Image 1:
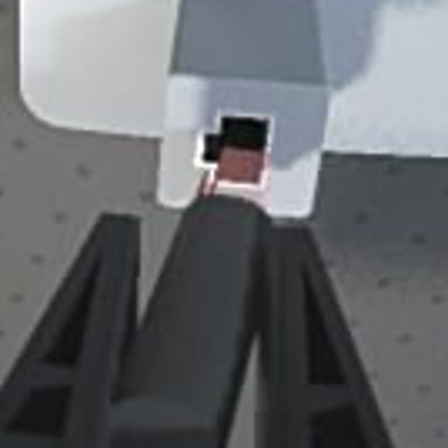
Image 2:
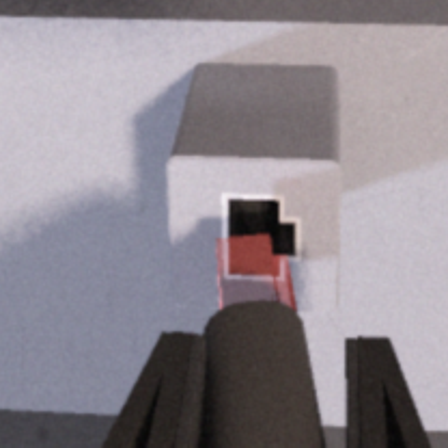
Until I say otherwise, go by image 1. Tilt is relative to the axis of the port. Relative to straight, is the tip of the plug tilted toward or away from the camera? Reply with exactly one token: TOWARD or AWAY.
AWAY

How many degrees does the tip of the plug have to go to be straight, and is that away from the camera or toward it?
3°, toward the camera

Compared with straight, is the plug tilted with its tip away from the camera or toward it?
It's tilted with its tip away from the camera.

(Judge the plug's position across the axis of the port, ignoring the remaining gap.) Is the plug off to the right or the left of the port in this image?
The right

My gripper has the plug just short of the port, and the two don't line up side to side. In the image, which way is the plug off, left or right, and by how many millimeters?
Right, 0.7 mm

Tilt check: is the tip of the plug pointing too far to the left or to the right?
right

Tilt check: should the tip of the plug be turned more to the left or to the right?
left

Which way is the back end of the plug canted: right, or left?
It's canted left.
